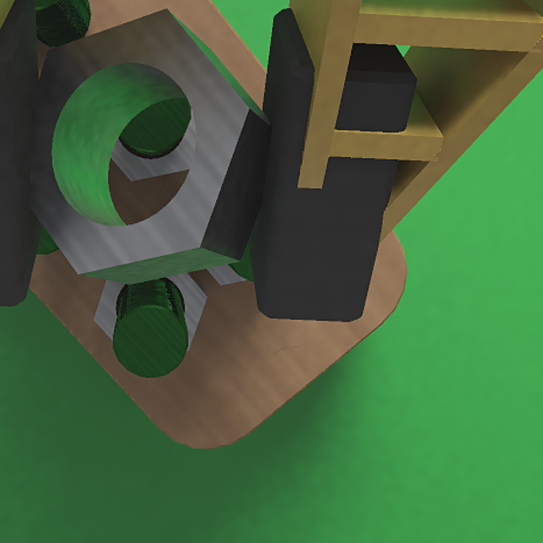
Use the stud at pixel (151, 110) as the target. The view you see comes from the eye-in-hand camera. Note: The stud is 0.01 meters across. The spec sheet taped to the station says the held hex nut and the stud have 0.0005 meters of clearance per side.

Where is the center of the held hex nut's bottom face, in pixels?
(171, 170)

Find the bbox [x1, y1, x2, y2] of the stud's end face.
[111, 68, 190, 152]

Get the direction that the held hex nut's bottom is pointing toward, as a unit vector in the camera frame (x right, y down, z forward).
[0.41, -0.03, 0.91]

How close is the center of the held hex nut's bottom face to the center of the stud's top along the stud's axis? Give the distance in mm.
Unclear from nearly end-on: roughly 34 to 46 mm. A look from the side would settle it.

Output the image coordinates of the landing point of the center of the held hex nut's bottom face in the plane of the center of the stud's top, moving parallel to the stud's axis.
(162, 167)

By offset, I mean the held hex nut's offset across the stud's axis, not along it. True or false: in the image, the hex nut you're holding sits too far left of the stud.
False

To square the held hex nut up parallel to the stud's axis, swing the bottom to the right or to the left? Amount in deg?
25 degrees left

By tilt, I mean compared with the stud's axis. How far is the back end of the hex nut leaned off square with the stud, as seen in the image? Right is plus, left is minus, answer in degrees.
-25°

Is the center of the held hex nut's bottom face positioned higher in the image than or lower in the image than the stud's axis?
Lower

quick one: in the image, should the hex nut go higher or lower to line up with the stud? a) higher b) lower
a

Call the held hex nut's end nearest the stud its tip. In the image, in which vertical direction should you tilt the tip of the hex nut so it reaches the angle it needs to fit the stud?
Up

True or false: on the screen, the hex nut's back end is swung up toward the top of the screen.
True

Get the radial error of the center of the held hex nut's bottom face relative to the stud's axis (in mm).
7
